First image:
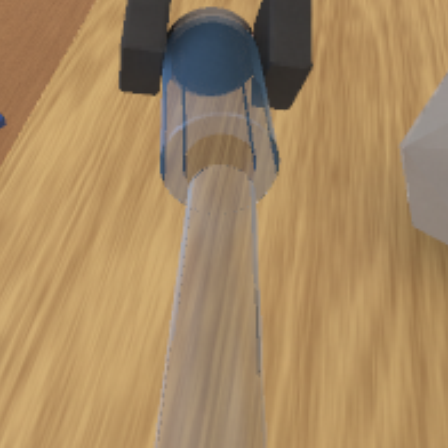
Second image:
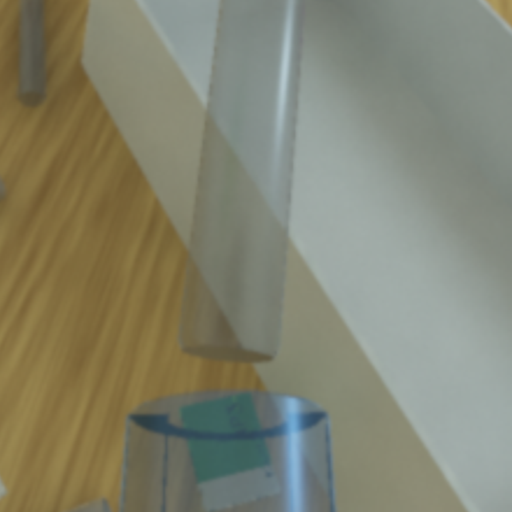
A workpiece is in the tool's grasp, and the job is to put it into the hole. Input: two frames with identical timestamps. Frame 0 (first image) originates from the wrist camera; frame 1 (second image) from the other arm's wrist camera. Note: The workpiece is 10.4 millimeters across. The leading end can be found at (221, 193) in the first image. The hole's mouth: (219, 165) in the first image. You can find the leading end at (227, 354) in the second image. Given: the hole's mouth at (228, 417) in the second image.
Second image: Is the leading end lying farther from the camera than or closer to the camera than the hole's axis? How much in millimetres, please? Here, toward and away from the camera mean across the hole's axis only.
0 mm
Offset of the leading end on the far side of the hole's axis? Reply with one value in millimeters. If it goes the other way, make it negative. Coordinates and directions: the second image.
0
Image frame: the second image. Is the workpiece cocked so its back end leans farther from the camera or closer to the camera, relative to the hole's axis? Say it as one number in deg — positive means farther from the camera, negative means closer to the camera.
-10
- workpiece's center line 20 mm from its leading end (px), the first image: (218, 272)
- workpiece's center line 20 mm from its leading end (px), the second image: (246, 170)
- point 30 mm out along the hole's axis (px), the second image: (228, 154)
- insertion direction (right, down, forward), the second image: [0.02, 0.83, -0.56]
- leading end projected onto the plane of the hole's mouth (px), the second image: (227, 418)
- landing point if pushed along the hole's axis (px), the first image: (219, 167)
